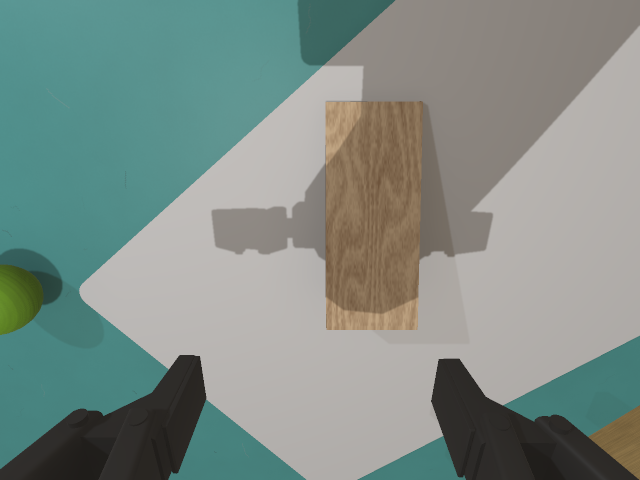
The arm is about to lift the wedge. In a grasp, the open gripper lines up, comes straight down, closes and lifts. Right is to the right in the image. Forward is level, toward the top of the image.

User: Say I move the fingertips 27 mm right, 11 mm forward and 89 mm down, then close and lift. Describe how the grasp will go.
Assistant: It's held firmly, and lifts cleanly.

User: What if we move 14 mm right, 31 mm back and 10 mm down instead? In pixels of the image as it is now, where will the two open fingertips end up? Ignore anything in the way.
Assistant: [257, 420] and [452, 422]

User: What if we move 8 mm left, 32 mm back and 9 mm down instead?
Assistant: [201, 424] and [397, 426]
